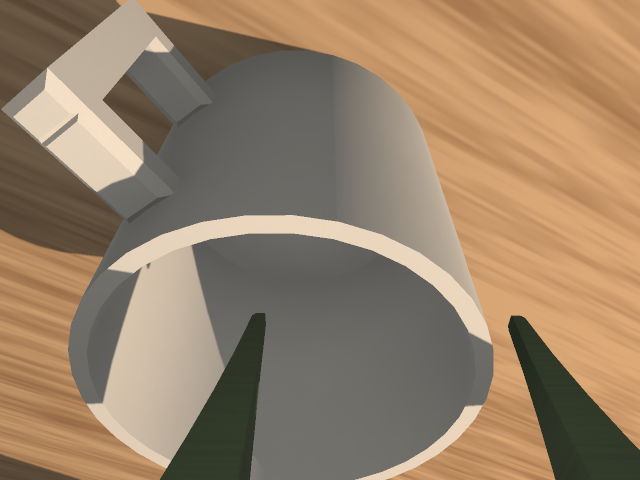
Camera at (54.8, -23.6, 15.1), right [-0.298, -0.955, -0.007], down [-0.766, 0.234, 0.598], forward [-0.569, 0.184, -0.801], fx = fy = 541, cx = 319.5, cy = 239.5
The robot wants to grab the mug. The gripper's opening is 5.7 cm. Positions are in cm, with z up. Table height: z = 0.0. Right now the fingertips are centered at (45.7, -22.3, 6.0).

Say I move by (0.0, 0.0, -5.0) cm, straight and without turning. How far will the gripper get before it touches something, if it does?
All the way

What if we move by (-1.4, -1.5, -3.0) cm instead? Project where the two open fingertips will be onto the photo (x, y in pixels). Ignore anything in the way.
(340, 267) and (538, 269)

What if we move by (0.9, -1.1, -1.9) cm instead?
(301, 232) and (530, 234)
